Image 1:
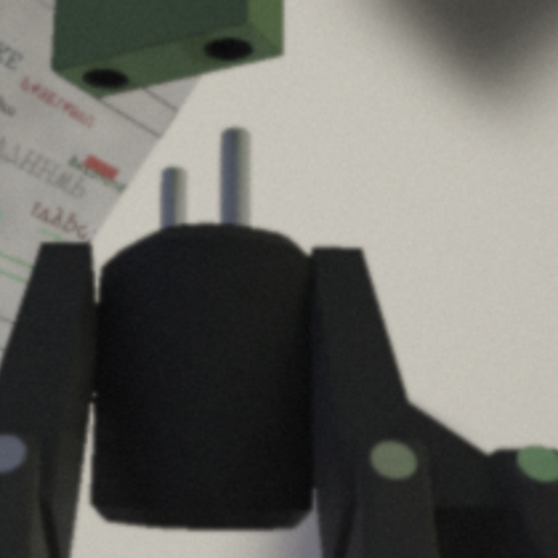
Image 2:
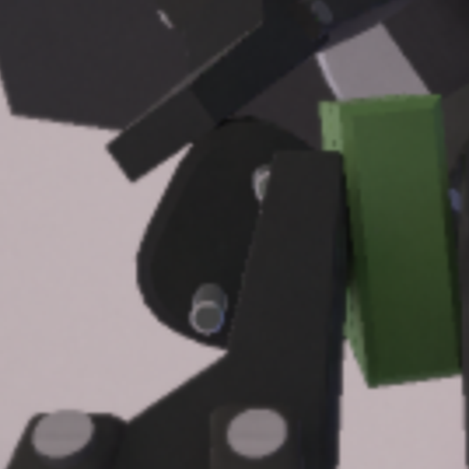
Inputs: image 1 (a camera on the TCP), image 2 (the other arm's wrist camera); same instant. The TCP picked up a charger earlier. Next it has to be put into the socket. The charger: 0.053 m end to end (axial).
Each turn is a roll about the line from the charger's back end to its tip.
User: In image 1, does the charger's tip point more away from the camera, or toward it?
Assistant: Away
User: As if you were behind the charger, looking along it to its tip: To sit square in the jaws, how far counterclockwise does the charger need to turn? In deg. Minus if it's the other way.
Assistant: 28
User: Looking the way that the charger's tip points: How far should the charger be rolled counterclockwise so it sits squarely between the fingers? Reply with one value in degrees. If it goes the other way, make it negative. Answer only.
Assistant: 28
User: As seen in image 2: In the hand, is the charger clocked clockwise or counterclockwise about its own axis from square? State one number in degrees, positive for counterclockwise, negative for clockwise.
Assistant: 28
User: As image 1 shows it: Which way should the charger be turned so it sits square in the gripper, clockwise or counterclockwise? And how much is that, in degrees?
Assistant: 28 degrees counterclockwise
